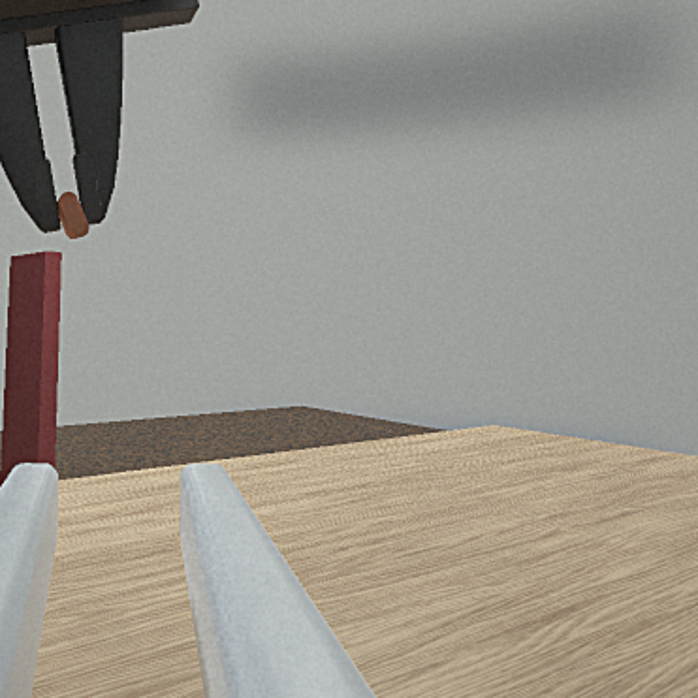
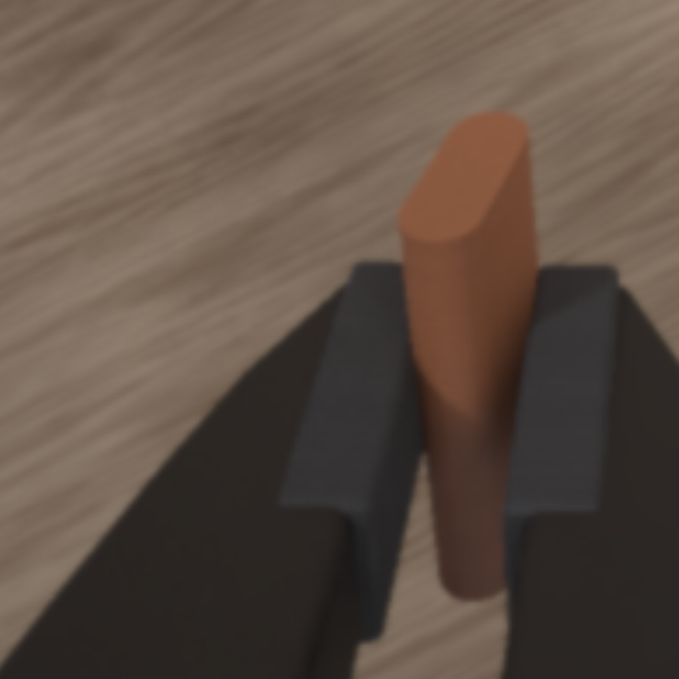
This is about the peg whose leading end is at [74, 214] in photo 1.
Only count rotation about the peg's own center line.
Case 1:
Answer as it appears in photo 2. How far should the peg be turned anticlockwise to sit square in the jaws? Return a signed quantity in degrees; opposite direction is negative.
13
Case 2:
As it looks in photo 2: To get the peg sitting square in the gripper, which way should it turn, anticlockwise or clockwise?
anticlockwise
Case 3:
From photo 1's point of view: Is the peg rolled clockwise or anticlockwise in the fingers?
anticlockwise
